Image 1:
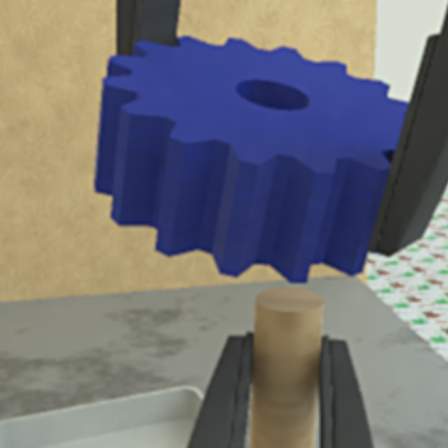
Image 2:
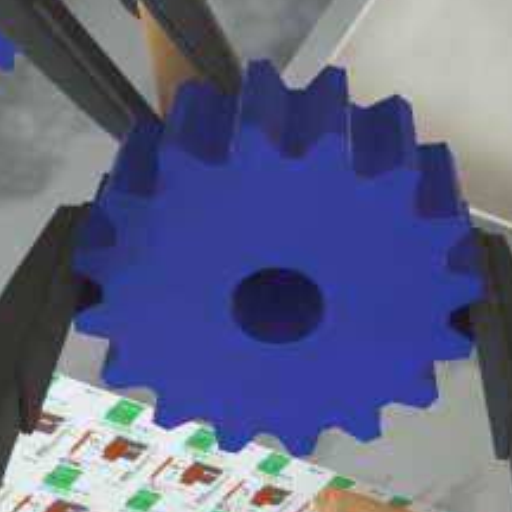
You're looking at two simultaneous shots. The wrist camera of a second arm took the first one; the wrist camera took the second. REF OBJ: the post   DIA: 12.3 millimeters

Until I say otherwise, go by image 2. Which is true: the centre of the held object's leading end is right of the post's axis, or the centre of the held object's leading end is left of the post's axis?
Right

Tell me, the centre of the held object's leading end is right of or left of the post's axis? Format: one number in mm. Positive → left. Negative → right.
-8.1

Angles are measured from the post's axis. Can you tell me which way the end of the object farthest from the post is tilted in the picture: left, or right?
Left

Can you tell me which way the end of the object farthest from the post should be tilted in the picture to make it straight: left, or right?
Right

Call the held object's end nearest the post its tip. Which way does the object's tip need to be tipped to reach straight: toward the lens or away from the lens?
Toward the lens, by 10°.

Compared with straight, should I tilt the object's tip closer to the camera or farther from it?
Closer to the camera.
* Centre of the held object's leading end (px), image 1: [253, 193]
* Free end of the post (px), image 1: [289, 299]
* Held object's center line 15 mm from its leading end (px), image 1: [268, 116]
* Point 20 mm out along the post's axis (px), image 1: [295, 190]
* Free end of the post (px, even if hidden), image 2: [210, 163]
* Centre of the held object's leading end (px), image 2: [284, 225]
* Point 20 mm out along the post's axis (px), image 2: [232, 246]
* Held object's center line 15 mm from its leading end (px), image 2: [279, 288]
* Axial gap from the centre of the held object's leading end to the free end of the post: 18.2 mm
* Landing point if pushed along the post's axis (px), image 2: [260, 152]
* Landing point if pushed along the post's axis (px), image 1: [250, 290]
